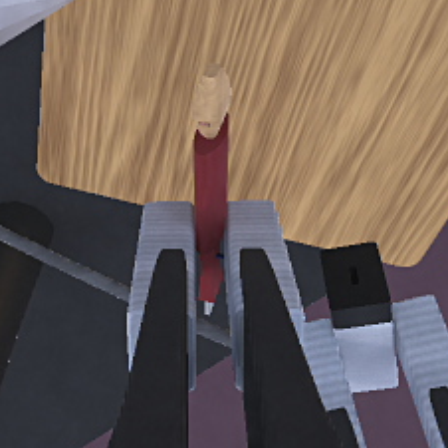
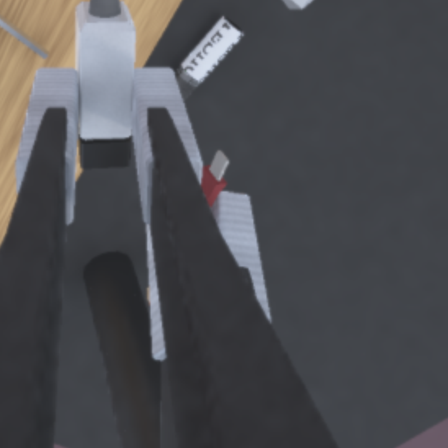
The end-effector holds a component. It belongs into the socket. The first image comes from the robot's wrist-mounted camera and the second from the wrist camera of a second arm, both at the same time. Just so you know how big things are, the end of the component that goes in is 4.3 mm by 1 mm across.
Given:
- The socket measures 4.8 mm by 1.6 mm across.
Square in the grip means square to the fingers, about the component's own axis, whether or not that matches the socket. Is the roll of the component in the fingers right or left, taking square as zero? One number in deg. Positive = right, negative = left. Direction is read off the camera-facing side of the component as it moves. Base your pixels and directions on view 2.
17

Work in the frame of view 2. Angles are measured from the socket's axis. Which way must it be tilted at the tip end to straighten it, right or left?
left

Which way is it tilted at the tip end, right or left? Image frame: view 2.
right

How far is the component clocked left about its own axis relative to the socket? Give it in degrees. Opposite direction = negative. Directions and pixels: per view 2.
-17
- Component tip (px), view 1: [210, 307]
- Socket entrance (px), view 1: [353, 275]
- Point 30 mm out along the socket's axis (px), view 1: [339, 178]
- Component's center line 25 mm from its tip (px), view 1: [210, 225]
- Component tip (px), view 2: [223, 155]
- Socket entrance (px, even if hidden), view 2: [102, 148]
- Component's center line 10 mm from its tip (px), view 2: [210, 184]
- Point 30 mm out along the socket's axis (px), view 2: [101, 238]
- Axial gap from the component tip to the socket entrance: 1 mm
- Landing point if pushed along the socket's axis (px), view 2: [223, 151]
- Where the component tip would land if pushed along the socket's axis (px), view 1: [211, 310]
